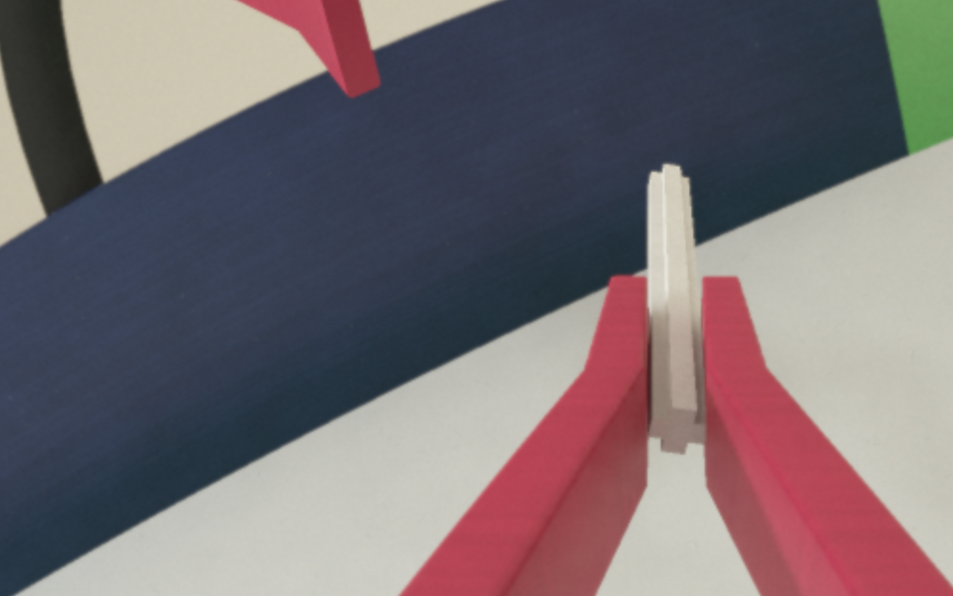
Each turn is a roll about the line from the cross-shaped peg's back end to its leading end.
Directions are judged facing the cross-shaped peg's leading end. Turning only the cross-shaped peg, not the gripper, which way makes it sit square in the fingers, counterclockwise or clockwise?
clockwise
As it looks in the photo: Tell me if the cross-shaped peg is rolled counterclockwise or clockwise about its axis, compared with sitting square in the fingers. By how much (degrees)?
clockwise, 11.9°
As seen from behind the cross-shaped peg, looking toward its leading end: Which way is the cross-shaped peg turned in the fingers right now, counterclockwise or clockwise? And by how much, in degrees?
clockwise, 11.9°
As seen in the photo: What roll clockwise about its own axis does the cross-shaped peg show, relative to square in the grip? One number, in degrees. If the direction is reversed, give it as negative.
11.9
